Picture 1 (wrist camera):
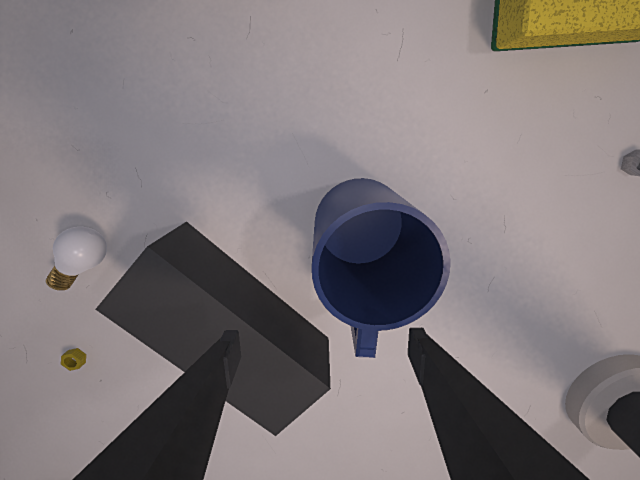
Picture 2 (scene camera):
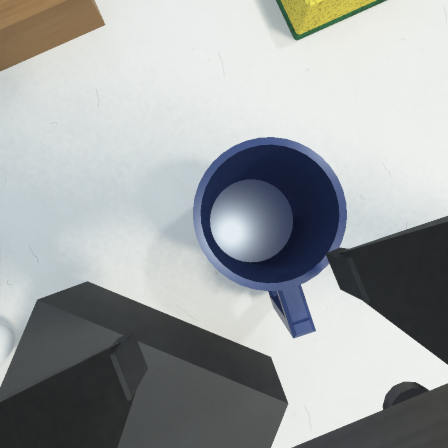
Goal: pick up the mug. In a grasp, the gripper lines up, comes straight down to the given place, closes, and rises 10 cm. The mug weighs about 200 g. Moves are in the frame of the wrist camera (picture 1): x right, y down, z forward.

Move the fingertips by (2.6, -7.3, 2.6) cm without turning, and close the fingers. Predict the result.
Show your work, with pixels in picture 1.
Open fingertips: (296, 200) and (441, 198)
Their height above the table: 6.3 cm
Way in: clear.
The fingers overlap it by 3.1 cm from their tips.
They meet a corner or a slope.
That's too steep for friction to hold.
Answer: It slips out as the fingers close.
